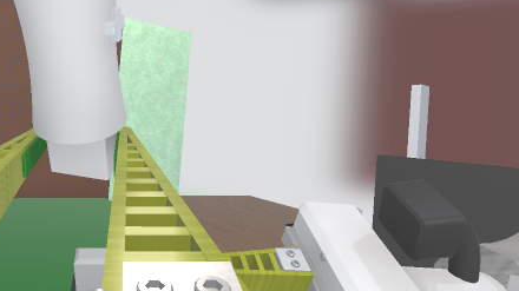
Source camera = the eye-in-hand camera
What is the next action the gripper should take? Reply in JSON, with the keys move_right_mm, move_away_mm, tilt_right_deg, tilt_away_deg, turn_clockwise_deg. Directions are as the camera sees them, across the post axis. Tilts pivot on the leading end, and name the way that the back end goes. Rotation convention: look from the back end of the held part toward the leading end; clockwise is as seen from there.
{"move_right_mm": 2.8, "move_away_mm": 5.1, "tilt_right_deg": 3, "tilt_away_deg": 0, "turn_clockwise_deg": -18}

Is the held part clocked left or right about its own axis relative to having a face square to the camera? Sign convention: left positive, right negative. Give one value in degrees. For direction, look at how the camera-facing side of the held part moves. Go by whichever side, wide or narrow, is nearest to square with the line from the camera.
+27

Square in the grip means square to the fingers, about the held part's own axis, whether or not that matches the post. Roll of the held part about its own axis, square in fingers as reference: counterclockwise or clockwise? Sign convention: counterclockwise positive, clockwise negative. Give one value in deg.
-18

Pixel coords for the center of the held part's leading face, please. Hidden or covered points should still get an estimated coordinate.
[85, 166]

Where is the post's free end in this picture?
[96, 253]

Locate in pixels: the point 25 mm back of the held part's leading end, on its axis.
[80, 117]

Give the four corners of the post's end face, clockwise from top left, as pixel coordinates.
[79, 248], [114, 248], [113, 258], [77, 258]

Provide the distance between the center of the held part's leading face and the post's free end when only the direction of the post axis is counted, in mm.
59.6 mm

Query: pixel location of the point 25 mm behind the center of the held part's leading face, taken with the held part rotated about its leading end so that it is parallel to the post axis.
[82, 116]

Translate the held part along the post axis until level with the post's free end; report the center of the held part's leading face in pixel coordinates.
[91, 261]
